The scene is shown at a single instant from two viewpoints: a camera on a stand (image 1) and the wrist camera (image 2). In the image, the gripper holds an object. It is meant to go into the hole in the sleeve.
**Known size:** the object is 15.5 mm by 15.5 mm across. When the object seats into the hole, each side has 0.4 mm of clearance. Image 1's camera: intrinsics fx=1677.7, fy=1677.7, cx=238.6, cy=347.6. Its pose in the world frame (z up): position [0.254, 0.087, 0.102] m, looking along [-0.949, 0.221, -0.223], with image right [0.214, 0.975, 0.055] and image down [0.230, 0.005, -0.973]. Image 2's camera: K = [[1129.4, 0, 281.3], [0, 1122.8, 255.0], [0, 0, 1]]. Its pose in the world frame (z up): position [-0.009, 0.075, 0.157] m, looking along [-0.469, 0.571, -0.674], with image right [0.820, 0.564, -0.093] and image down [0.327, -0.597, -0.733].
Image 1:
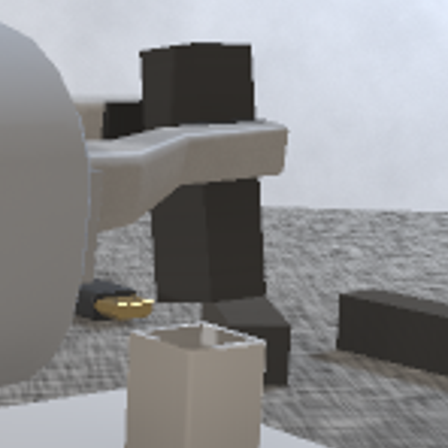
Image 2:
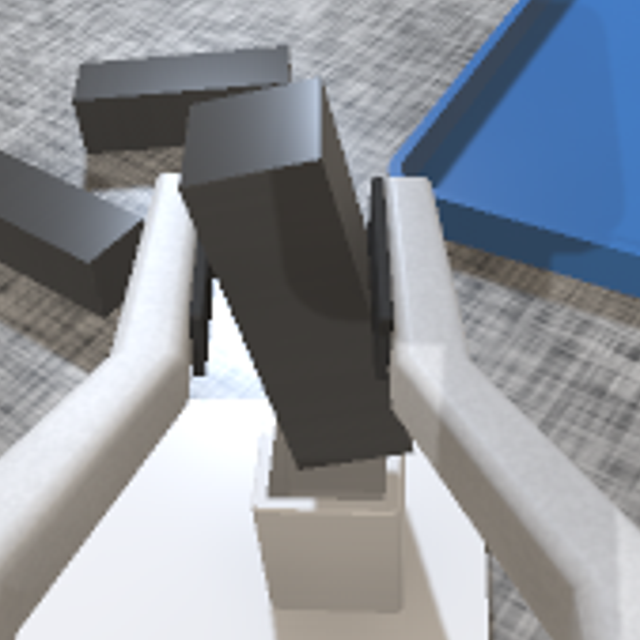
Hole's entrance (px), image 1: [197, 336]
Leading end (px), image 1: [211, 299]
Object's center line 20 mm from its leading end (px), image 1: [205, 198]
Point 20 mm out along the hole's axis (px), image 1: [202, 237]
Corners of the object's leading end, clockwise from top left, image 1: [156, 302], [211, 295], [266, 295], [211, 303]
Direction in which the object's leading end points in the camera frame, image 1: [0.06, 0.99, 0.10]
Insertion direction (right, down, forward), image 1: [-0.06, 0.97, 0.22]
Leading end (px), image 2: [354, 416]
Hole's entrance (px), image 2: [329, 451]
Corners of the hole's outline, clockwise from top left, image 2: [277, 406], [388, 408], [385, 500], [266, 498]
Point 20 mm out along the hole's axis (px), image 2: [319, 357]
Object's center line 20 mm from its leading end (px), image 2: [318, 316]
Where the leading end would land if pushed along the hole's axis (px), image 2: [357, 454]
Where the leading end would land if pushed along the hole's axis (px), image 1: [209, 340]
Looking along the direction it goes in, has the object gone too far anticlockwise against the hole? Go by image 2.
Yes
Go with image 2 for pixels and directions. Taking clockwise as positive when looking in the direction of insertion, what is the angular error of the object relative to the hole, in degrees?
-4°
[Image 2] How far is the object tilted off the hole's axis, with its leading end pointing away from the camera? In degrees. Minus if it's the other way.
-1
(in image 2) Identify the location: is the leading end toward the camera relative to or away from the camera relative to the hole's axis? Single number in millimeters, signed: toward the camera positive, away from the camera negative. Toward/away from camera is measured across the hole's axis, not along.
1
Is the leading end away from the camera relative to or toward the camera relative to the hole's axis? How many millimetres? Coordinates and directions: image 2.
Toward, 1 mm
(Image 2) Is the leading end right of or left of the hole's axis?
Right
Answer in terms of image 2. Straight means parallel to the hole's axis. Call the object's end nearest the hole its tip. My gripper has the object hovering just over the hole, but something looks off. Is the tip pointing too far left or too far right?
Too far right.
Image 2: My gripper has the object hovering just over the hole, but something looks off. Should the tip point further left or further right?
Further left.
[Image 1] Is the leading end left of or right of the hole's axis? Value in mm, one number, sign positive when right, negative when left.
2
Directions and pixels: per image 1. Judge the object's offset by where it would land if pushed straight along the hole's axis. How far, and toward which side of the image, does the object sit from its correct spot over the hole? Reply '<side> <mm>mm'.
right 2mm
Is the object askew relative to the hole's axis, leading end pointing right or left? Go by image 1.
Right
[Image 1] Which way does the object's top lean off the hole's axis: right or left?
Left
